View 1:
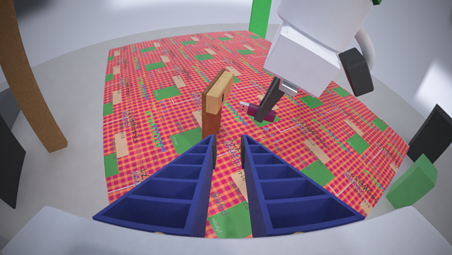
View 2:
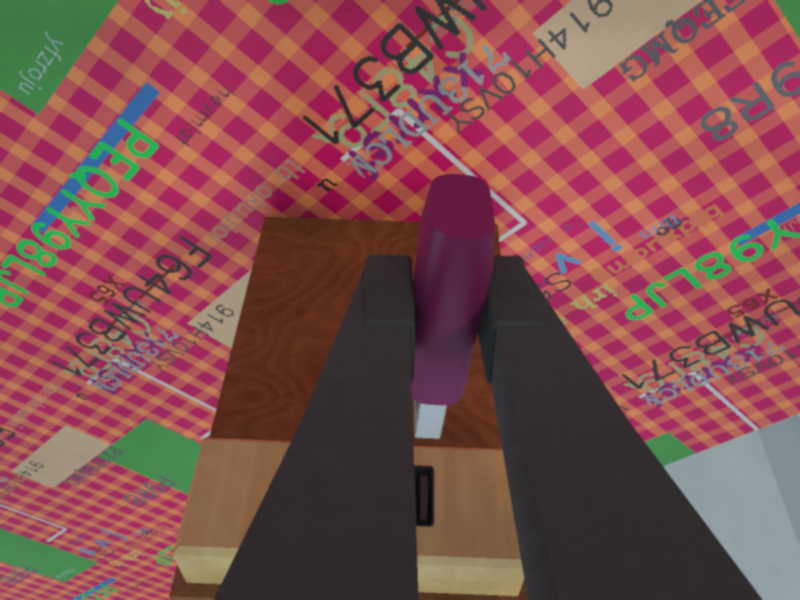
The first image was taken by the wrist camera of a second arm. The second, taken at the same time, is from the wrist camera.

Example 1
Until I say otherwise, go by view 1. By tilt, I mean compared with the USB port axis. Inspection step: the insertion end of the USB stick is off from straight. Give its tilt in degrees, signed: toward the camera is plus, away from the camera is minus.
-2°
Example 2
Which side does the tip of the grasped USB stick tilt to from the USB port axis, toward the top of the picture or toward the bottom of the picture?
up
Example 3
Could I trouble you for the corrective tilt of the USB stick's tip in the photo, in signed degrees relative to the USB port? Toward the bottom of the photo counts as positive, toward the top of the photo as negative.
+3°
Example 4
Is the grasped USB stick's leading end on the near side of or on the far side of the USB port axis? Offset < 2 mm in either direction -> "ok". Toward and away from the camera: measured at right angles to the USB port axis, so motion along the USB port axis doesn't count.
far side
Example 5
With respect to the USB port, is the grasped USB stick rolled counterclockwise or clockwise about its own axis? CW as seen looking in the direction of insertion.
counterclockwise
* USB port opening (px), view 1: [222, 98]
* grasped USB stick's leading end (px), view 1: [239, 105]
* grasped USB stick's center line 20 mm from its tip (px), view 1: [254, 110]
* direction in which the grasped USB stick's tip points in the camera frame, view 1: [-0.93, -0.32, 0.19]
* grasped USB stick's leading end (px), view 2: [426, 410]
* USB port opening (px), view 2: [419, 495]
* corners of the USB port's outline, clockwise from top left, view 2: [407, 466], [432, 467], [432, 525], [405, 524]
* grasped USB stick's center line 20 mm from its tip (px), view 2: [439, 336]
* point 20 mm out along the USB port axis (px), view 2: [423, 440]
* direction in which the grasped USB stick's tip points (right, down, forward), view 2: [-0.07, 0.69, 0.72]
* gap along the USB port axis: 22.5 mm
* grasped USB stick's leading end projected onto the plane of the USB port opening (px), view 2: [421, 474]
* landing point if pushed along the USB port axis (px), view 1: [222, 101]
